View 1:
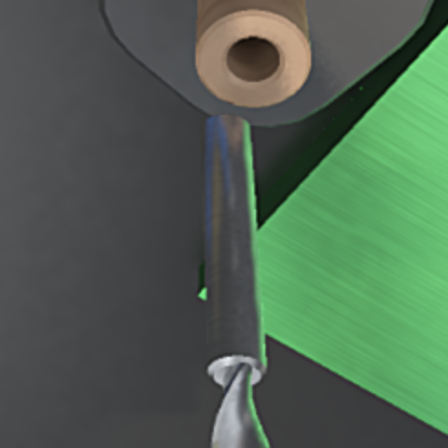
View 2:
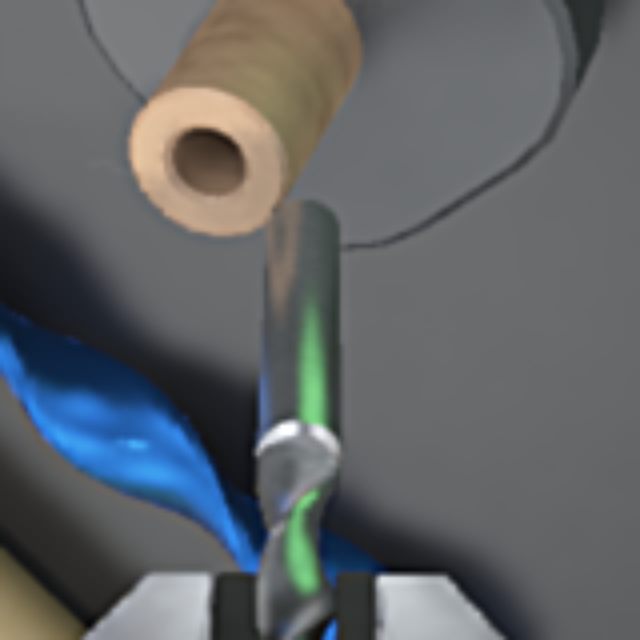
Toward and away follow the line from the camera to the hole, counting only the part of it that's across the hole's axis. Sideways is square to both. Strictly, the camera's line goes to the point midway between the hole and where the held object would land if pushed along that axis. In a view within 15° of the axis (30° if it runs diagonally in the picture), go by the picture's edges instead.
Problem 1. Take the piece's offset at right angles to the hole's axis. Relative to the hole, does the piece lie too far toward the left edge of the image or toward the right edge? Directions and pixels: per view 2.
It lies too far toward the right edge.
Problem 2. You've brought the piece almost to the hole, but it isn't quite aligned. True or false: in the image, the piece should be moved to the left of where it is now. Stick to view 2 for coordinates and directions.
True
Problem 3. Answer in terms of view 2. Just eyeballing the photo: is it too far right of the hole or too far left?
It's too far right.
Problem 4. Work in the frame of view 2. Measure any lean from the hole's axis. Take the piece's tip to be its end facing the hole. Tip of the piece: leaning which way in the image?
Left
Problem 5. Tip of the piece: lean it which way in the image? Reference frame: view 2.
Right
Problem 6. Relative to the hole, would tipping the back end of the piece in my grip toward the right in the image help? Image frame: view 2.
No
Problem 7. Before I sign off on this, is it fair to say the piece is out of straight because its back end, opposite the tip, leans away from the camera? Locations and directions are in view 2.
No
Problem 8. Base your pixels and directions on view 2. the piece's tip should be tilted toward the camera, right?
yes
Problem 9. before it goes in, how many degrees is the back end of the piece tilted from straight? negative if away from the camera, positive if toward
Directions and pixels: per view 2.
+9.1°
